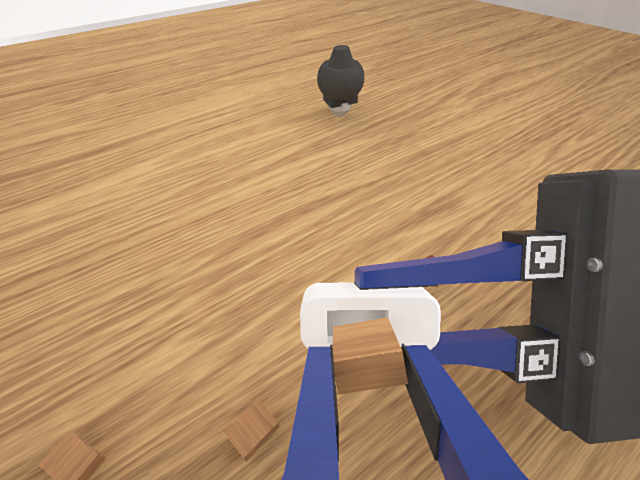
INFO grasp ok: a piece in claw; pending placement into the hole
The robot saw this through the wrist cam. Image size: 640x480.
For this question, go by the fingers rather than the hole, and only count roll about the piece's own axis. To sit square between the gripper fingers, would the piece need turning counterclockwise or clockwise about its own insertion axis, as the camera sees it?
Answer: Clockwise
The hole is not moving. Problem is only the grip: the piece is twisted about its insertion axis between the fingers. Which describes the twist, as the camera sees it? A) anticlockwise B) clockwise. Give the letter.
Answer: A
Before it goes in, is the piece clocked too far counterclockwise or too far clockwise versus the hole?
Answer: counterclockwise
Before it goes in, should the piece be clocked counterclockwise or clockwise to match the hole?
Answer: clockwise
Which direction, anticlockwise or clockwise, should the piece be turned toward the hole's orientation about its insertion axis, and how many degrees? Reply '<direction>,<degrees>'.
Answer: clockwise,11
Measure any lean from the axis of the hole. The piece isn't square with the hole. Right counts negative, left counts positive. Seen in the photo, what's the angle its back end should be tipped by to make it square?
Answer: -2°
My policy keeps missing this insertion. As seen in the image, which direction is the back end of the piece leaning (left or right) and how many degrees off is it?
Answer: Left, 2 degrees
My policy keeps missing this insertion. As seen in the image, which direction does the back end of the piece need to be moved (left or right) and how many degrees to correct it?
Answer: Right, 2 degrees
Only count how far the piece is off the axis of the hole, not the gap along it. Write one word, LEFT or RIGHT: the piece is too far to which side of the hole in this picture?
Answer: RIGHT
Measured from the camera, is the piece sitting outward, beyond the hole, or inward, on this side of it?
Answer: Outward
